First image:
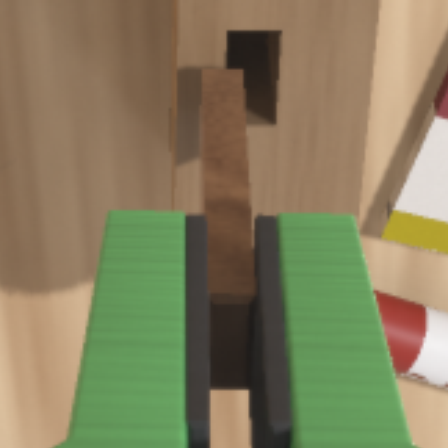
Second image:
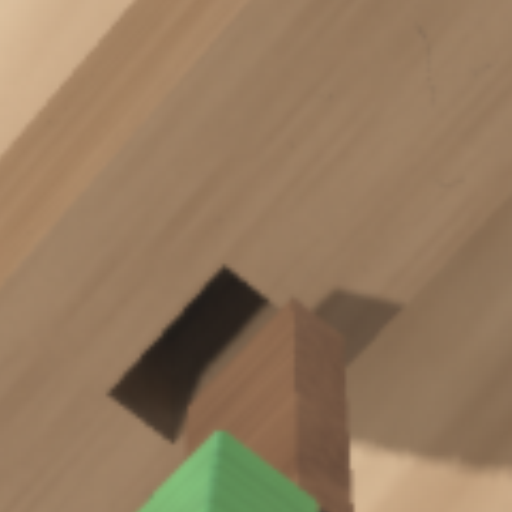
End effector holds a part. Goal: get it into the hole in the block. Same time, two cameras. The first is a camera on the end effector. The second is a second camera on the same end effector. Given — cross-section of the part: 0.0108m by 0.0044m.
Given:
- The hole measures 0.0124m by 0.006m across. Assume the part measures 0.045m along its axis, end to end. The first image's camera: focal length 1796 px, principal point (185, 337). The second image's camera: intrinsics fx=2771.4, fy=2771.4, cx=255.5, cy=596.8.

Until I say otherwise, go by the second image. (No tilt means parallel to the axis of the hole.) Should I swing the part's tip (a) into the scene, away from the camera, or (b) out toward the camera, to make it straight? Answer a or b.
a
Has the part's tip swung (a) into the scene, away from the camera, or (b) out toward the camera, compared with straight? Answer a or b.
b
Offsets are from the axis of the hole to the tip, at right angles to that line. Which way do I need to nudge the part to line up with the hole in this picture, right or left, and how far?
Left, 4.4 mm
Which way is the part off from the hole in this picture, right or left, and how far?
Right, 4.4 mm
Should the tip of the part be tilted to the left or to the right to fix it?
The tip should be tilted to the left.
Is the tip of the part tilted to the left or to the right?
The tip is tilted to the right.
